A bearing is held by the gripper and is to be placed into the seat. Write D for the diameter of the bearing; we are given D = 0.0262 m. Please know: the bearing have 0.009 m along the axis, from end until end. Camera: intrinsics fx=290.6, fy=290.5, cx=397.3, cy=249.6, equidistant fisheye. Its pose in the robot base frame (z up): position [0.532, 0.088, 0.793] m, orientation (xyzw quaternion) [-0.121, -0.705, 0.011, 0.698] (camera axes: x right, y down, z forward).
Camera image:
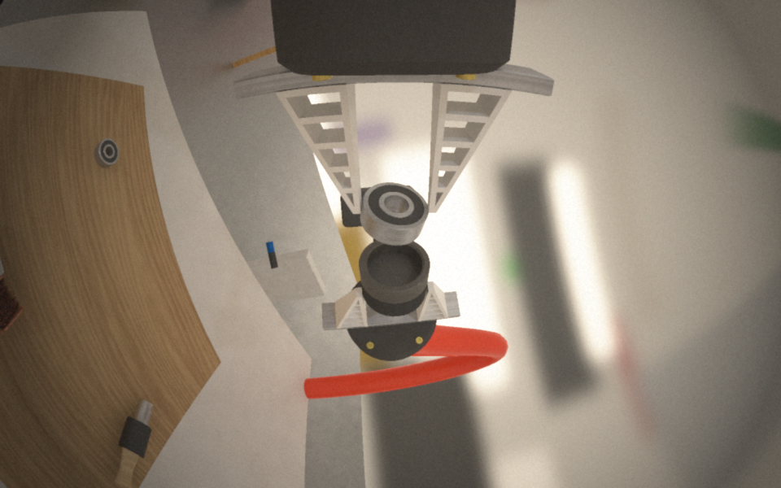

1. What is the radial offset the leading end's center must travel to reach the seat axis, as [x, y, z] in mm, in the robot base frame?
[-0.6, -0.2, 1.6]
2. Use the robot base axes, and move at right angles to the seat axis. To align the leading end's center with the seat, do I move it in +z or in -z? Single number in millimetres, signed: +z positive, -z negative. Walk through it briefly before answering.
Move right ≈ 1.5 mm, along [-0.01, 0.20, 0.98]
Move away from the camera ≈ 0.8 mm, along [-0.77, -0.62, 0.12]
z: 1.5 × 0.98 + 0.8 × 0.12 = 1.6 mm
Answer: 1.6
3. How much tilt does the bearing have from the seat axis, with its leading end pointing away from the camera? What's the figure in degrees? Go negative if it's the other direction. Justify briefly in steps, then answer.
If it were straight, the bearing would be seen about 48° from end-on
It's seen about 44° from end-on
Its tail end leans 48 - 44 = 4° towards the camera, so its leading end points away from the camera
Answer: 4
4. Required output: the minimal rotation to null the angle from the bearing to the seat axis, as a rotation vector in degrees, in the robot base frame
[9, 6, -6]
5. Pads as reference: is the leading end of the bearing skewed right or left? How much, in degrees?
Left, 12 deg
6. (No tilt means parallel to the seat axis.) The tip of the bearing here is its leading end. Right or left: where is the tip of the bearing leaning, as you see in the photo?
left
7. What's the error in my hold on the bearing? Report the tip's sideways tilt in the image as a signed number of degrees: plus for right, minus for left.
-11°
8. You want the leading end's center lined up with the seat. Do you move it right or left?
Right
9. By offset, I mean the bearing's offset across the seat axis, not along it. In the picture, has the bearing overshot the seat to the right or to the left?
It has overshot to the left.
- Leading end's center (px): (391, 220)
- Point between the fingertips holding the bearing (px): (394, 209)
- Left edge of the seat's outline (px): (366, 261)
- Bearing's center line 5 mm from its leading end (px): (394, 211)
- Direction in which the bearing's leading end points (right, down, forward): [-0.21, 0.59, 0.78]
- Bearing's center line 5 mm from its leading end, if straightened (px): (391, 210)
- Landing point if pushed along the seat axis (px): (391, 262)
